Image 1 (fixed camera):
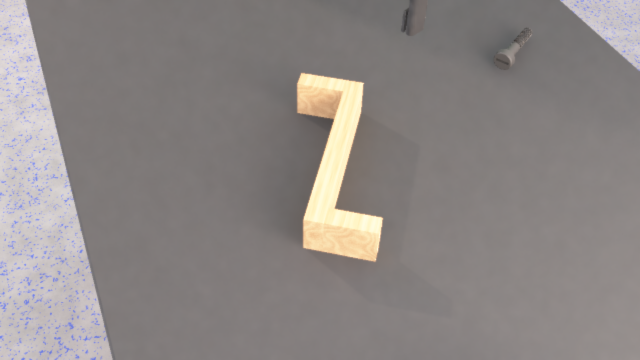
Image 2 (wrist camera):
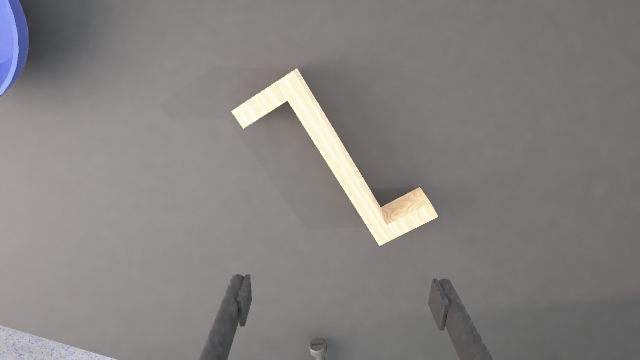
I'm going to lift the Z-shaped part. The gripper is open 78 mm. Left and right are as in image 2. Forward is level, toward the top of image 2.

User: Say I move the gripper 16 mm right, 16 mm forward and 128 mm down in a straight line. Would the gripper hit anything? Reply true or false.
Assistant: false
